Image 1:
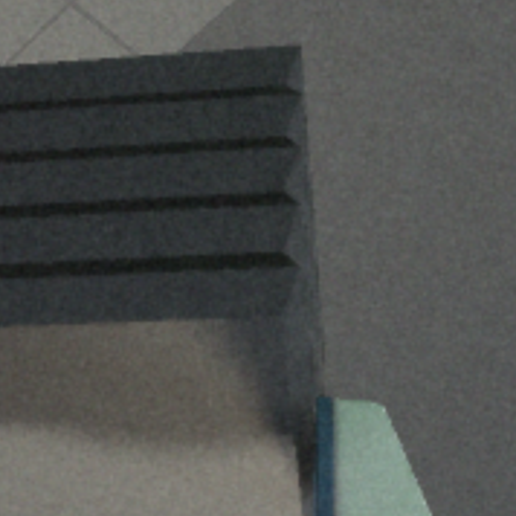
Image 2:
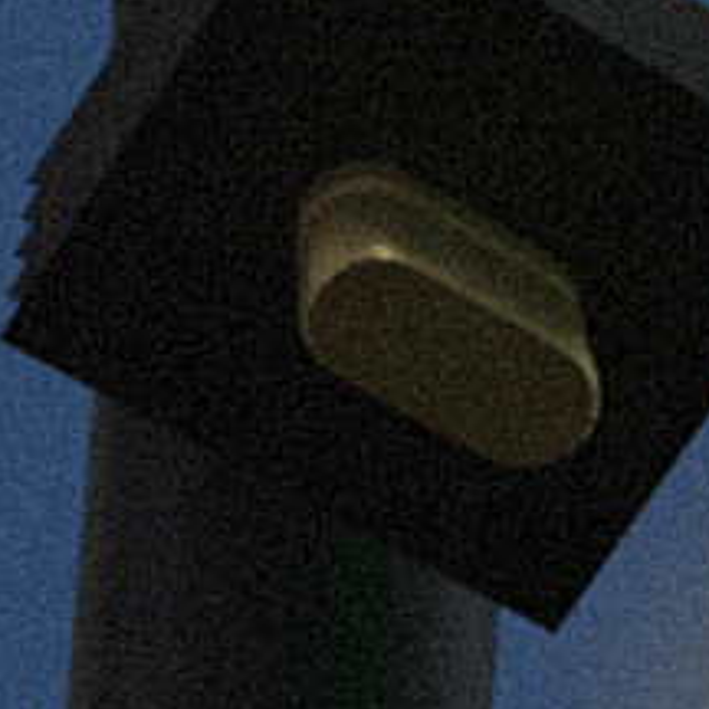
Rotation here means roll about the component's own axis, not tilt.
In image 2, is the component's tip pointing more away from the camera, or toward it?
toward
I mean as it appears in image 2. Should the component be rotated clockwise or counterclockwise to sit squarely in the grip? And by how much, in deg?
counterclockwise, 7°
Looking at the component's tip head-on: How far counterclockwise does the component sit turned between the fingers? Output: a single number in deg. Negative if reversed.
-7
